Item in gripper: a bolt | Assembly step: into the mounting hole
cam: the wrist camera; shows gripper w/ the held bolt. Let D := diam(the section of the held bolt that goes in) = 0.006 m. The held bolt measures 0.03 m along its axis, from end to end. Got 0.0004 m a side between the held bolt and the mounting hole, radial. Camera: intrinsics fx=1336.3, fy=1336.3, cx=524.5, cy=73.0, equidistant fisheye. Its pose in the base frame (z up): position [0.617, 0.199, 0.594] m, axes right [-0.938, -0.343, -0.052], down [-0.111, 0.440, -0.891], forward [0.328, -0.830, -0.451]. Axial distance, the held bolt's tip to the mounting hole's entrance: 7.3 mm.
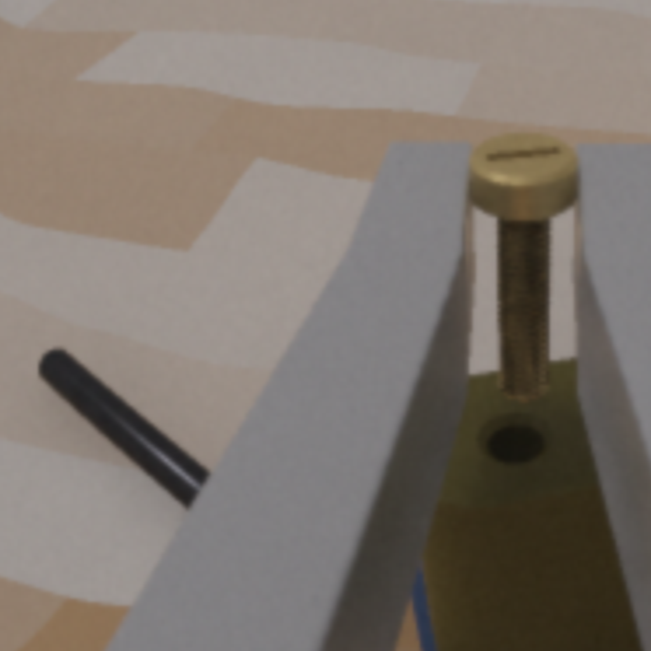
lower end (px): (523, 386)
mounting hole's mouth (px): (515, 437)
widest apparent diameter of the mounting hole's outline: 59 px
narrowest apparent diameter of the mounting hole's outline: 39 px
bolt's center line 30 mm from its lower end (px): (523, 154)
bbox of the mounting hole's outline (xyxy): [485, 418, 544, 457]
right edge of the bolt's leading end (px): (549, 385)
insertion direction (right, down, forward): [0.05, 0.89, 0.45]
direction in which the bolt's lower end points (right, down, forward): [0.00, 0.91, 0.40]
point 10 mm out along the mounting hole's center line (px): (510, 372)
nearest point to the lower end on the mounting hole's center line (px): (511, 390)
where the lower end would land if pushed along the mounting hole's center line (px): (527, 432)
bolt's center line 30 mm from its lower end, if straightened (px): (508, 162)
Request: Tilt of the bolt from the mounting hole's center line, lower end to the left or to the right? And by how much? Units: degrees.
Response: left, 3 degrees
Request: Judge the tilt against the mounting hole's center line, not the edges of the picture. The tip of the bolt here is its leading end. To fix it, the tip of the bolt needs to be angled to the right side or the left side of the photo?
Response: It needs to be angled to the right side.
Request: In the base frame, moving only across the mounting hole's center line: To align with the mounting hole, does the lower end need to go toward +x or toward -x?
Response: +x
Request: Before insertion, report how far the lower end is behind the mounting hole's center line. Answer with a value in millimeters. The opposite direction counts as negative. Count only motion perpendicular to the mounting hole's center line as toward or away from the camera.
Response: 0.7
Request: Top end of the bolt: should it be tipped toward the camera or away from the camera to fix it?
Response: toward
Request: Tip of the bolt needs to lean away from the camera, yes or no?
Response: Yes
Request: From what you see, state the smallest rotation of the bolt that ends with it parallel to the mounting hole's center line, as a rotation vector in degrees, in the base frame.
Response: [-4, 2, 0]
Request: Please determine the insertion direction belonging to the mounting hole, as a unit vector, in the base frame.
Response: [0.00, 0.00, -1.00]
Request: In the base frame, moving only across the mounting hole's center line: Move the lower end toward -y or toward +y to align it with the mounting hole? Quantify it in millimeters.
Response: +y, 1.2 mm
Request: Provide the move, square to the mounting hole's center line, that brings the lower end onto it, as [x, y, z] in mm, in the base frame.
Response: [1.1, 1.2, 0.0]
